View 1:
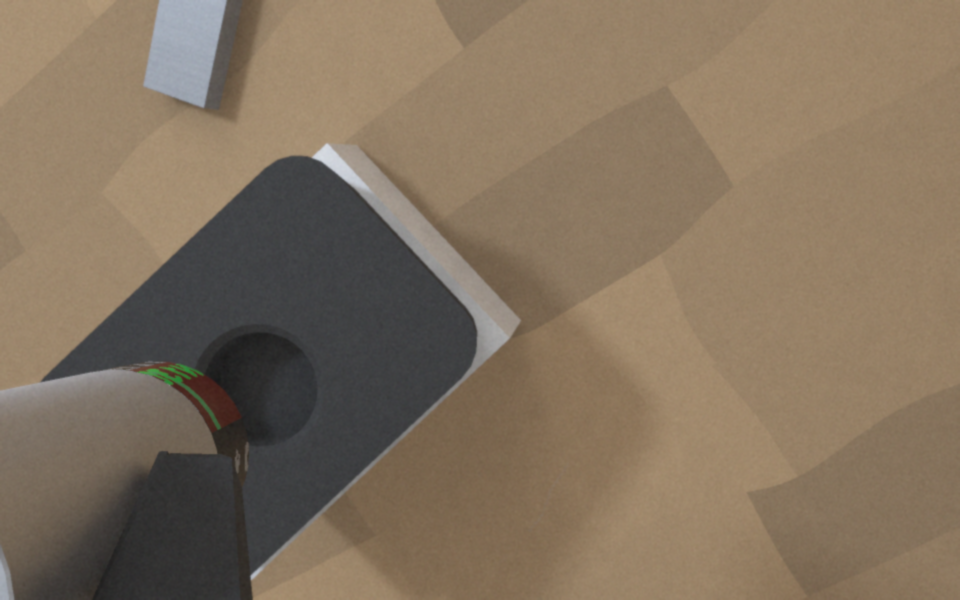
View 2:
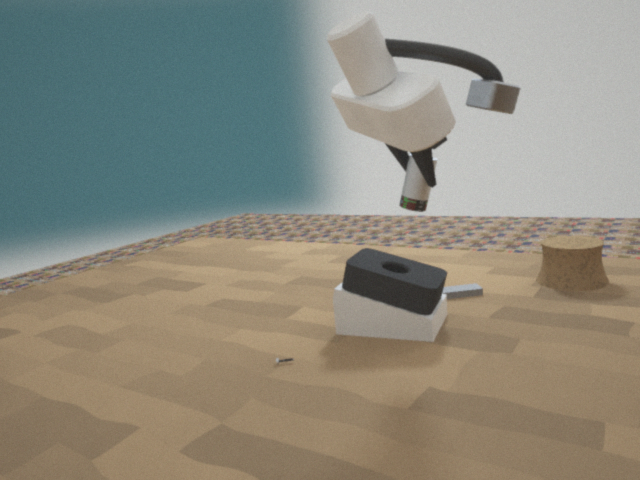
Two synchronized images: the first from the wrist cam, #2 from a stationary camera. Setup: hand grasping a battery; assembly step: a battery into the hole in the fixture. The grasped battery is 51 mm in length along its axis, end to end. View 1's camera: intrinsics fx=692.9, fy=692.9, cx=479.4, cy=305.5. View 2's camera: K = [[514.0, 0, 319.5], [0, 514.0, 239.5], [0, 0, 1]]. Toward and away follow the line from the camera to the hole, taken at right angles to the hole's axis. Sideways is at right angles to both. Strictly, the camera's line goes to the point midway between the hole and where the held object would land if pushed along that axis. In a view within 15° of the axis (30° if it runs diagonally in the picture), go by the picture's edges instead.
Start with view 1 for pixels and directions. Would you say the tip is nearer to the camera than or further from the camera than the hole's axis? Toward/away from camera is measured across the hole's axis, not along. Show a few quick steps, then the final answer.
View 1: tip at [158, 452], hole at [257, 390]
View 2: tip at [412, 208], hole at [395, 267]
Let g be the gap along the axis, d the offset away from view 1's camera, and s the offset downward in view 1
s ≈ 2.6 mm
In view 1 it looks 15.5 mm out along the axis: 0.33 g + 0.94 d - 0.02 s = 15.5
In view 2 it looks 59.0 mm out along the axis: 0.94 g + 0.17 d - 0.29 s = 59.0
Solving: g = 64.7 mm, d = -6.2 mm
Final answer: Nearer
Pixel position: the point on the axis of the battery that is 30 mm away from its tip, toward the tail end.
[16, 521]
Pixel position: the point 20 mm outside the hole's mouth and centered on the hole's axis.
[226, 404]
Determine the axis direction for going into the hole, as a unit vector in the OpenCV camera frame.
[0.00, -0.02, 1.00]
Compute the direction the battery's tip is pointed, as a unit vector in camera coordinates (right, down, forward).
[0.00, -0.02, 1.00]
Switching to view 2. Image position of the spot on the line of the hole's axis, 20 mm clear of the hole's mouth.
[399, 248]
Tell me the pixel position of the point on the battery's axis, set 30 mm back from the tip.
[419, 177]
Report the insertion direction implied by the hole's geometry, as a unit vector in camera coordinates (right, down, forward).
[-0.15, 0.94, 0.31]
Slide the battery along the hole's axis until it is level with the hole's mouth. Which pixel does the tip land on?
[399, 269]
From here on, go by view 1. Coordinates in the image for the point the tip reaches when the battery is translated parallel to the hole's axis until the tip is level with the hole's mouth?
[285, 389]
